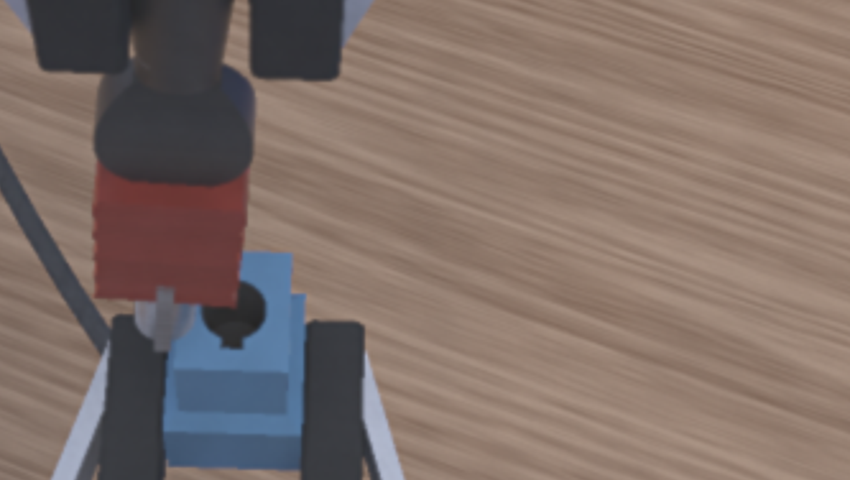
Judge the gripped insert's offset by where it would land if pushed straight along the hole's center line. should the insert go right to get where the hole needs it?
yes
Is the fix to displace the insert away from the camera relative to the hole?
Yes
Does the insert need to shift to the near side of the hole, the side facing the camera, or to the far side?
far
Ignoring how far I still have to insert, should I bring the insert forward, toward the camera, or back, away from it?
I should bring it back.
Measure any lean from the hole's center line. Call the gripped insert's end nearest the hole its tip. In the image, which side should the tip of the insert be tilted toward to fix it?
Right
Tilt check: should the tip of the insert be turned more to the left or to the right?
right
